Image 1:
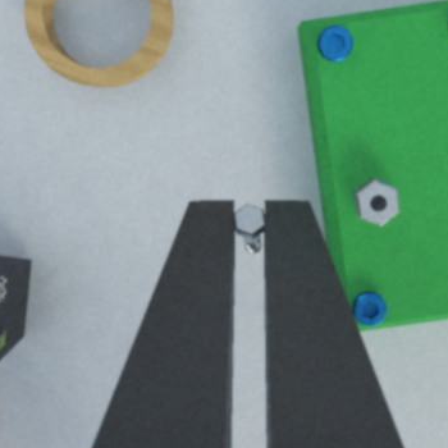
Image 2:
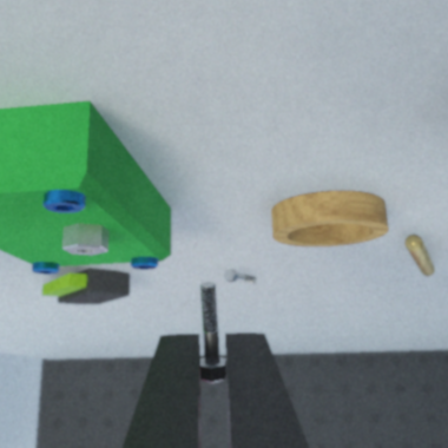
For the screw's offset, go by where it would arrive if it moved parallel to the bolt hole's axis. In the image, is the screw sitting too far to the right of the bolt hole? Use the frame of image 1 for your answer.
No
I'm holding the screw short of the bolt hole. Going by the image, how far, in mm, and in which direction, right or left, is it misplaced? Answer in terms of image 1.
23.8 mm, left
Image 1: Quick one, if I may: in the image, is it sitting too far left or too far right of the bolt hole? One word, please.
left
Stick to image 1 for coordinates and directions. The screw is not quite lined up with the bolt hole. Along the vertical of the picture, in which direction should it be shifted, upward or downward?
Upward
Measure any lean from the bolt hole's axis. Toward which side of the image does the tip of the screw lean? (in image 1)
Right
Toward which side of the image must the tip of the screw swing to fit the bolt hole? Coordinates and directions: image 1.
Left
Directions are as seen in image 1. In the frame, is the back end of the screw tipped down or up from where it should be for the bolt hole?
up
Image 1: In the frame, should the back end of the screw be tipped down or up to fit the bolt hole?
down
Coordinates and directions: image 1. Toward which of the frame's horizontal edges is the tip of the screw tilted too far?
Toward the bottom edge
